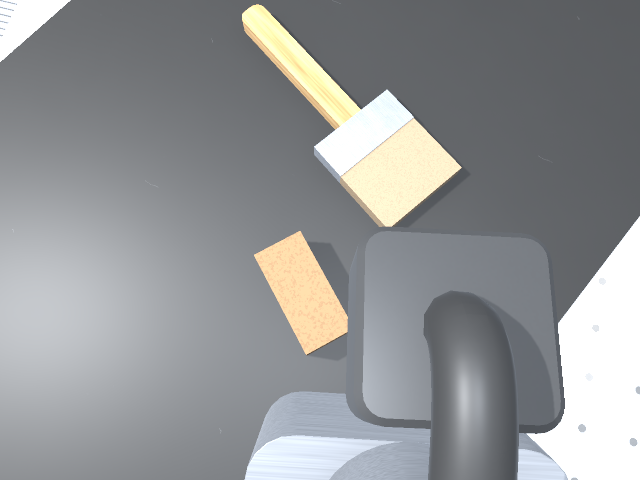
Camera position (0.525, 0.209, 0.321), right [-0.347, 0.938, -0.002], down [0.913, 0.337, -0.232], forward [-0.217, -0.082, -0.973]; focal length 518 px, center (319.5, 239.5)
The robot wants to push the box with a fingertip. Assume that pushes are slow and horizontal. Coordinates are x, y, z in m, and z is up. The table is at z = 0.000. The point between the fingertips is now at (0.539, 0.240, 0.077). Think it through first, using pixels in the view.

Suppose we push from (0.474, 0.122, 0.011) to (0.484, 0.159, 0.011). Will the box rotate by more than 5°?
Center of mass: (303, 294)
Path: (216, 232) to (267, 268)
The line of the push goes through the center of mass.
That leaves almost no lever to turn it.
Answer: No
